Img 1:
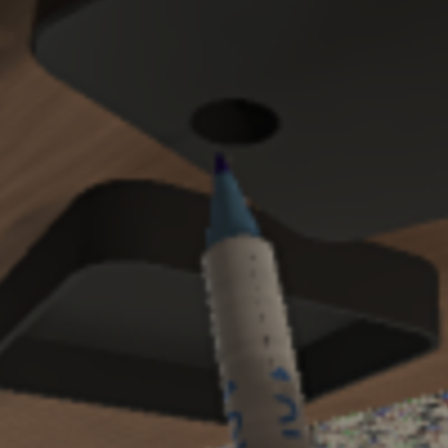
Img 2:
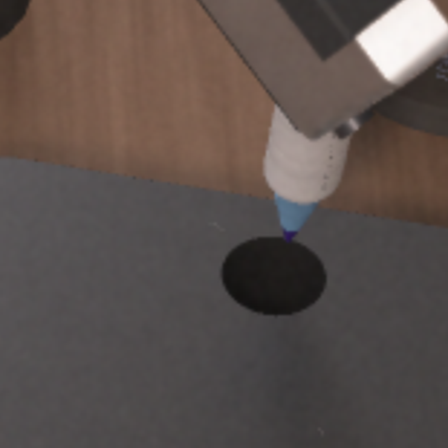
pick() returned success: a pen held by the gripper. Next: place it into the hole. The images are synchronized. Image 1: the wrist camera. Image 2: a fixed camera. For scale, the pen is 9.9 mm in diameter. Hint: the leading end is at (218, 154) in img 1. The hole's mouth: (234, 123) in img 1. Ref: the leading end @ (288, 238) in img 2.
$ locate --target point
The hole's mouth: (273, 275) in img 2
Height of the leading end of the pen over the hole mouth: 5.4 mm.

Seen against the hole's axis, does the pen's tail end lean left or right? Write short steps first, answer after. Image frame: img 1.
Leading end at (218, 154)
30 mm back along its center line: (249, 325)
If it were straight, that would be at (212, 343)
The difference has a component of 36.9 px right
At about 7.33 px/mm, that's 36.9 / 7.33 = 5.0 mm
Its tail end leans asin(5.0 / 30) = 10° that way, so its leading end points left
Final answer: Right
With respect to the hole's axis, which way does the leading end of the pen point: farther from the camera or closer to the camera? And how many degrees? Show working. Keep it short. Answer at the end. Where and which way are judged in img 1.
If it were straight, the pen would be seen about 60° from end-on
It's seen about 51° from end-on
Its tail end leans 60 - 51 = 9° closer to the camera, so its leading end points farther from the camera
Final answer: 9° farther
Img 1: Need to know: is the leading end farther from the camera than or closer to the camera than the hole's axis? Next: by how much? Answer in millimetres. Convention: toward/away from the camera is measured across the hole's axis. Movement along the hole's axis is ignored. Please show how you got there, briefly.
Img 1: leading end at (218, 154), hole at (234, 123)
Img 2: leading end at (288, 238), hole at (273, 275)
Let g be the gap along the axis, d the offset away from img 1's camera, and s the offset to the right in img 1
s ≈ -2.2 mm
In img 1 it looks 4.8 mm out along the axis: 0.85 g + 0.52 d = 4.8
In img 2 it looks 1.1 mm across the axis (right is positive): -0.77 d - 0.64 s = 1.1
Solving: g = 5.4 mm, d = 0.4 mm
Final answer: 0.4 mm farther
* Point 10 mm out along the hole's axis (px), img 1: (232, 180)
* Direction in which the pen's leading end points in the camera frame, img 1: [-0.18, -0.92, 0.35]
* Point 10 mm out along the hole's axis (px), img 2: (281, 224)
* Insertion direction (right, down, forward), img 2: [0.02, 0.57, 0.82]
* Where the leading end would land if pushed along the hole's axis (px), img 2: (284, 265)
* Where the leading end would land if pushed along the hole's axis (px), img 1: (220, 124)
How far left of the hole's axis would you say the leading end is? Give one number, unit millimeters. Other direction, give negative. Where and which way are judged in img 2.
-1.1
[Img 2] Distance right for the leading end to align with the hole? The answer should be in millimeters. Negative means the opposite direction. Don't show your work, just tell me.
-1.1
